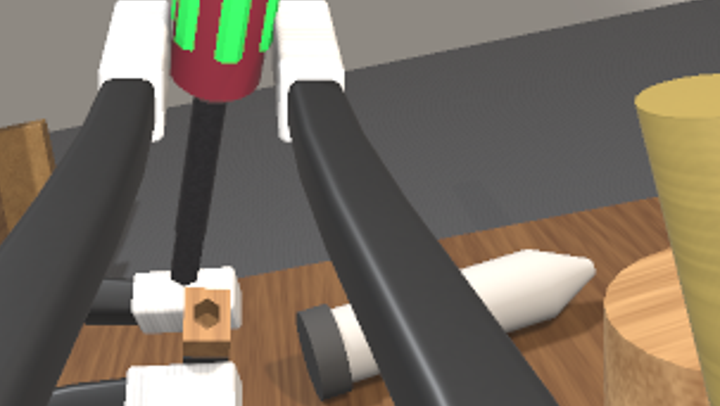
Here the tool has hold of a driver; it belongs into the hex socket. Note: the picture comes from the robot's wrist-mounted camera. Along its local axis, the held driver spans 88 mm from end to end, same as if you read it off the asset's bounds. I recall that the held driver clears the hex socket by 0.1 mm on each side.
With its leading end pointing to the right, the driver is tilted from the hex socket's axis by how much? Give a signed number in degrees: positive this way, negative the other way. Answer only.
-6.0

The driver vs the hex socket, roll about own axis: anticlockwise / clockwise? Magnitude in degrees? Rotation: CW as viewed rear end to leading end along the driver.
0.0°

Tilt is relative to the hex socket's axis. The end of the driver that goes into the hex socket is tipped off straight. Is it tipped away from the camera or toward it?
toward

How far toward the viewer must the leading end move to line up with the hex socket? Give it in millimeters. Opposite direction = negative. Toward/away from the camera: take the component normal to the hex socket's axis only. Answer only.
-2.2

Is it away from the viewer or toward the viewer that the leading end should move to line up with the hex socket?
Away

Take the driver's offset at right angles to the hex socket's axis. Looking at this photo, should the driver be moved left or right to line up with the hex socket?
It should be moved right.
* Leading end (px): (183, 275)
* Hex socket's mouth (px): (206, 313)
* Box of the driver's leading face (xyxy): [170, 262, 197, 287]
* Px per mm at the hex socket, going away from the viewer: 6.0
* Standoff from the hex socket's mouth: 19.9 mm
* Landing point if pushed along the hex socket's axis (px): (184, 327)
